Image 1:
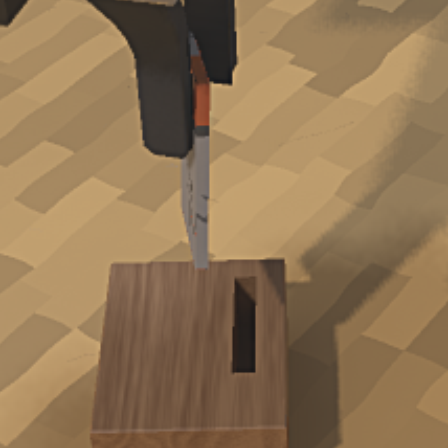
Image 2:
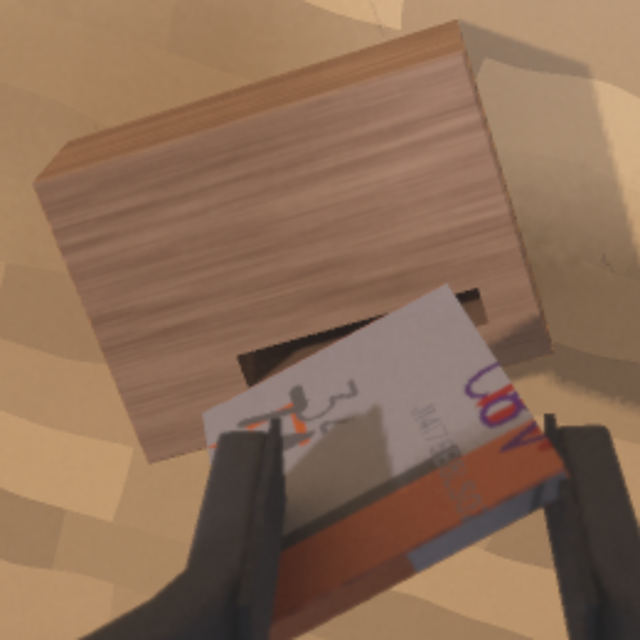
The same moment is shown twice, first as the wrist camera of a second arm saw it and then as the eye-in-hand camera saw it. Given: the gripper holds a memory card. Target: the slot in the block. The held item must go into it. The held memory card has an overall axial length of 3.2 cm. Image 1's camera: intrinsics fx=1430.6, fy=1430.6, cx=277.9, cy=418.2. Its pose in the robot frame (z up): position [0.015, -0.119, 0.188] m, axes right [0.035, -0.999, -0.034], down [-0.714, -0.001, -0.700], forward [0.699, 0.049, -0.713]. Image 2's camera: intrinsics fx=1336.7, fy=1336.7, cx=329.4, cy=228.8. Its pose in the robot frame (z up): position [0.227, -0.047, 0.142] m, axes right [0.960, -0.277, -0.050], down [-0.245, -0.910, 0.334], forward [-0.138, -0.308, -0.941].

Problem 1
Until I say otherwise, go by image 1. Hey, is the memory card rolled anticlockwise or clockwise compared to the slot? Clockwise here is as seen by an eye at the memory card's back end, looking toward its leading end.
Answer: anticlockwise
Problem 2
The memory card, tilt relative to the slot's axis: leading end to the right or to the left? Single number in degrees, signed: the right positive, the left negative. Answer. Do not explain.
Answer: -5
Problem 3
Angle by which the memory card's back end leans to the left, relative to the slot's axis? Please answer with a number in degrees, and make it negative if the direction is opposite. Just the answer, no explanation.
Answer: -5
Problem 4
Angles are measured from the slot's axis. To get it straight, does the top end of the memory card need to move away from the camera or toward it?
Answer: Toward
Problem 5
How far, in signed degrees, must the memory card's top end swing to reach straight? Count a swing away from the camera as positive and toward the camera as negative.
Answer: -11°
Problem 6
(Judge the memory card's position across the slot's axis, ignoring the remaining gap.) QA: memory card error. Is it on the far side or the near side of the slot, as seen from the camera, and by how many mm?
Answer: Far side, 0.7 mm
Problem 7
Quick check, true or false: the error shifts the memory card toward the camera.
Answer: False
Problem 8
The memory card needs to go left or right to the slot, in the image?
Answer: Right
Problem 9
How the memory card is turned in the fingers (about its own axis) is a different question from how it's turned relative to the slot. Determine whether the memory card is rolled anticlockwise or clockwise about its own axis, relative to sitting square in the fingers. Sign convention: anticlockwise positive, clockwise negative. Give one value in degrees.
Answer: 24
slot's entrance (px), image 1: (244, 323)
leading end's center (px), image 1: (193, 237)
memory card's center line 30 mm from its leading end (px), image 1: (194, 68)
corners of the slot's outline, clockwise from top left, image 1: (234, 277), (256, 276), (254, 372), (231, 373)
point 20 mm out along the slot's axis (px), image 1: (238, 235)
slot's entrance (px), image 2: (361, 339)
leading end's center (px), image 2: (329, 356)
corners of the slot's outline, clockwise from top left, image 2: (235, 355), (477, 287), (489, 323), (248, 389)
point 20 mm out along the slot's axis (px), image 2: (355, 432)
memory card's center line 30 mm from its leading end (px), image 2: (401, 548)
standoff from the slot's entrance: 19.9 mm
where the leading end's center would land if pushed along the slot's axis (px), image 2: (339, 273)
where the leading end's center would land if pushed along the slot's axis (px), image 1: (202, 324)
